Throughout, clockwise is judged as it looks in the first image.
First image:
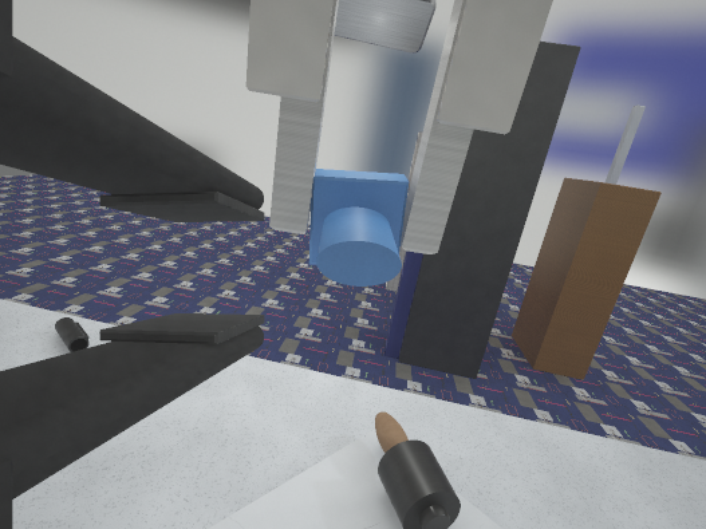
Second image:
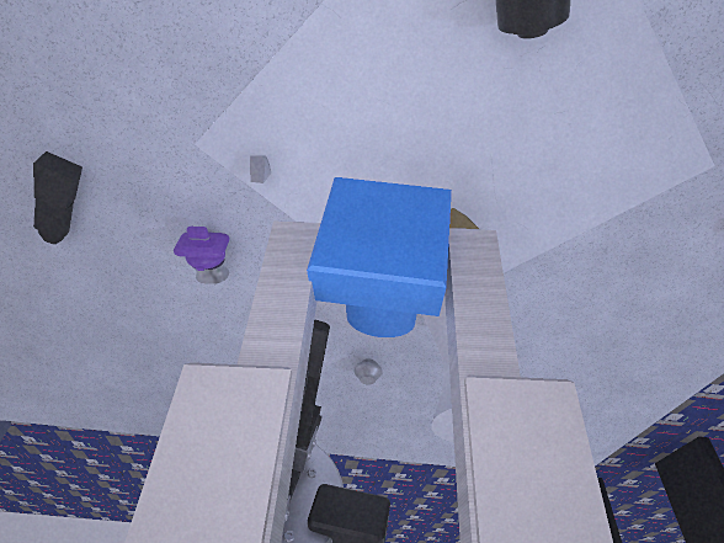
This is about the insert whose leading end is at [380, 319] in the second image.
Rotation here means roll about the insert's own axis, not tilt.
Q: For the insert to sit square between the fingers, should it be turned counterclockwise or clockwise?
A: Clockwise
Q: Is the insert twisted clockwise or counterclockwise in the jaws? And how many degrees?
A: Counterclockwise, 6 degrees
